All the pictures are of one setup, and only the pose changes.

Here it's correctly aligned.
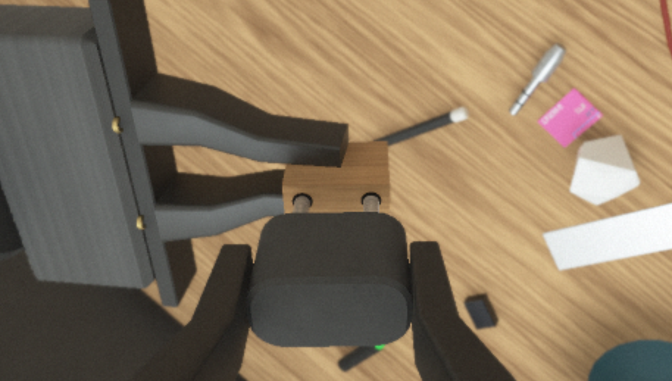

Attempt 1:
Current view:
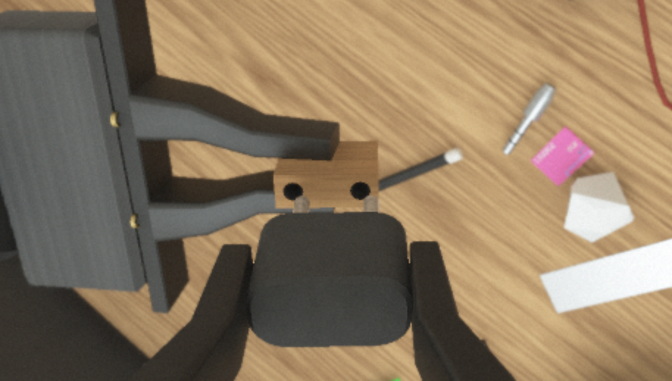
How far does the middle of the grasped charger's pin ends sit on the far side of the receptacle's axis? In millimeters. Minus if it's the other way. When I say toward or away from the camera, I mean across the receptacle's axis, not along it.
0.3

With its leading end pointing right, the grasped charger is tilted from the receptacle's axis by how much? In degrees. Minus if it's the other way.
-1

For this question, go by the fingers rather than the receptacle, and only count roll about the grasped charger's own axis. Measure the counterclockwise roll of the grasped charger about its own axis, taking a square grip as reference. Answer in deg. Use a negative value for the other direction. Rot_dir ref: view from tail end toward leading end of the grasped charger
0

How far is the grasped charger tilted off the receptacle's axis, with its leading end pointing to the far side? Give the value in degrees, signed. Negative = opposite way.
-7

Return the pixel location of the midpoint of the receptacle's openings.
(326, 191)

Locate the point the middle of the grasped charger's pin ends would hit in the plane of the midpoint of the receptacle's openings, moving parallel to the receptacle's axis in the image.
(337, 193)

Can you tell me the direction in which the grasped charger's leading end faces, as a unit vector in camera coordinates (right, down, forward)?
[-0.01, -0.53, 0.85]

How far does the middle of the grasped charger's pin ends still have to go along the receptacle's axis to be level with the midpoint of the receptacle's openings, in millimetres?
4.8 mm

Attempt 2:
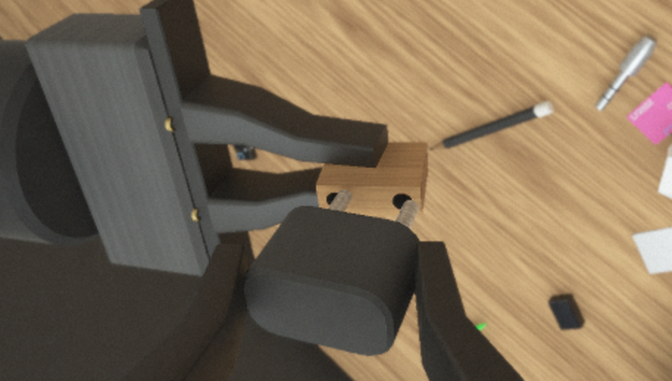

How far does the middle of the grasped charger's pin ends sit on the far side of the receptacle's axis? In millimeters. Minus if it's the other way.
-4.3

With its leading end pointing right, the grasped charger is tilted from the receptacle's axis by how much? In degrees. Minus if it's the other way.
10

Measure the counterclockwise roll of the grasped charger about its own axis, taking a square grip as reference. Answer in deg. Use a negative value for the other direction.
3

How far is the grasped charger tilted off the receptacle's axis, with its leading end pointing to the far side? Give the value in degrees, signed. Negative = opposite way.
-4

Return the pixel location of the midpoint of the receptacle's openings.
(368, 201)

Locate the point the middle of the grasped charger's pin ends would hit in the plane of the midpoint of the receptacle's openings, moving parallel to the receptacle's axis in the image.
(380, 191)

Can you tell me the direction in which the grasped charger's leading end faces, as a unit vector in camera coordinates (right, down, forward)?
[0.33, -0.54, 0.77]

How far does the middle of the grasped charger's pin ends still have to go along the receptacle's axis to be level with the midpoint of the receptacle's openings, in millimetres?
4.1 mm

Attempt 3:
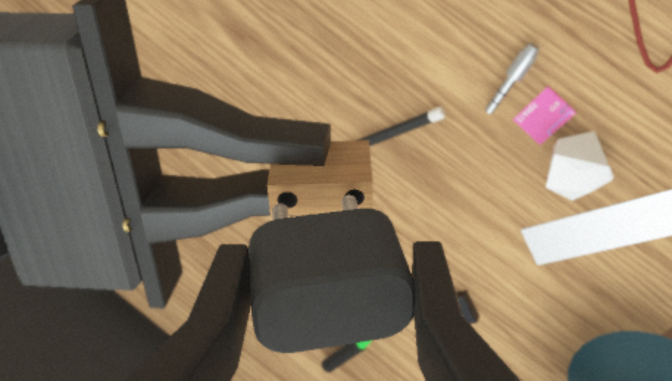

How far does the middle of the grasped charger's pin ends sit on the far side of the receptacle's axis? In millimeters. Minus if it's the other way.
-1.2

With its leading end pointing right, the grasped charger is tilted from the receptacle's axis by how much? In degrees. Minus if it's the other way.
-8

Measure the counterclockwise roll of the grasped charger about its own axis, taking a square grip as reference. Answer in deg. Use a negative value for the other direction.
1

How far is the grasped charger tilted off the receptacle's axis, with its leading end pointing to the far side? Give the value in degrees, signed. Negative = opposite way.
2

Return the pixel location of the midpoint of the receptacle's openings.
(321, 198)

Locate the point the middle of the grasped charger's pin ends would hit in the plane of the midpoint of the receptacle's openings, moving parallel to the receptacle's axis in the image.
(314, 195)

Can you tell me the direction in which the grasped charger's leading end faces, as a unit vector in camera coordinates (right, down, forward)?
[-0.19, -0.50, 0.85]

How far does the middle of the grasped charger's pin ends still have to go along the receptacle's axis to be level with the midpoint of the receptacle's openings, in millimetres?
4.9 mm

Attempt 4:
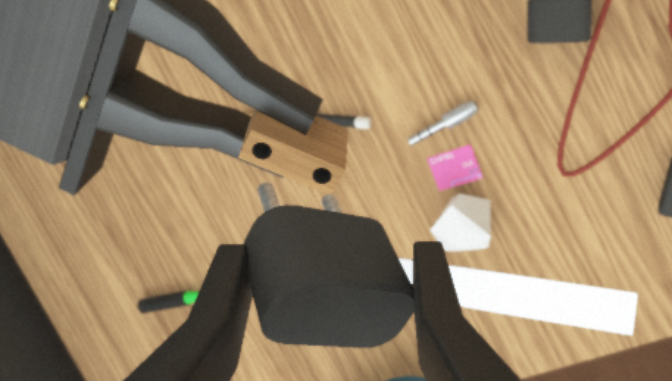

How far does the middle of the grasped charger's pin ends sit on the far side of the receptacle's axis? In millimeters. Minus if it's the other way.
-0.7

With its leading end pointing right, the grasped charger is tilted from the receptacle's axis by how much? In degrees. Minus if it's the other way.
-19

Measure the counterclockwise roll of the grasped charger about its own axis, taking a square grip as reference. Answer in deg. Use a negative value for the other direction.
-28

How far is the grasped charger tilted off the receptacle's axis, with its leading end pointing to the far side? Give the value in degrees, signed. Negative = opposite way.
-2

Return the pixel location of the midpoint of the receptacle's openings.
(292, 163)

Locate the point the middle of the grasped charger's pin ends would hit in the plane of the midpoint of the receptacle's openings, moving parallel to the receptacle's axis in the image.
(302, 163)

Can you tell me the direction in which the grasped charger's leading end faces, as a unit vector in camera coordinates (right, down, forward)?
[-0.32, -0.60, 0.73]

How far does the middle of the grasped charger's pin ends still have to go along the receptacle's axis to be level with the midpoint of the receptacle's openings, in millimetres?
15.2 mm

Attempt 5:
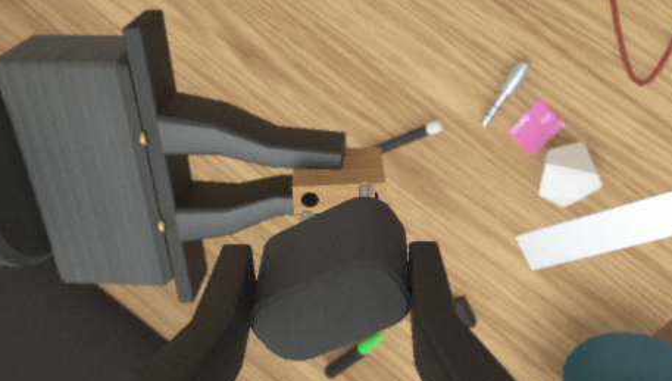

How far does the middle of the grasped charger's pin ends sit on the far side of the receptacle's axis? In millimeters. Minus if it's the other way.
-14.3

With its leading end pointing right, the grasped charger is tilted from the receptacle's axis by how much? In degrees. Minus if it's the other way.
3

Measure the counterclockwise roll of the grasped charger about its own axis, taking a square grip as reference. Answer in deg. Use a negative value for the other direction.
29

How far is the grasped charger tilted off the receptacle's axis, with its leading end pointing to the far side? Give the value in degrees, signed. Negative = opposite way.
-2

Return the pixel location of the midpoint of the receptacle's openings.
(339, 198)

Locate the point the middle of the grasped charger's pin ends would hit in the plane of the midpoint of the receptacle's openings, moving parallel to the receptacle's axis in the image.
(335, 159)

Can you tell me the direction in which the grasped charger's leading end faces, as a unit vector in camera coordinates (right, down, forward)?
[-0.01, -0.53, 0.85]

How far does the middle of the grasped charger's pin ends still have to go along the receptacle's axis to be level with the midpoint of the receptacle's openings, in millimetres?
23.6 mm
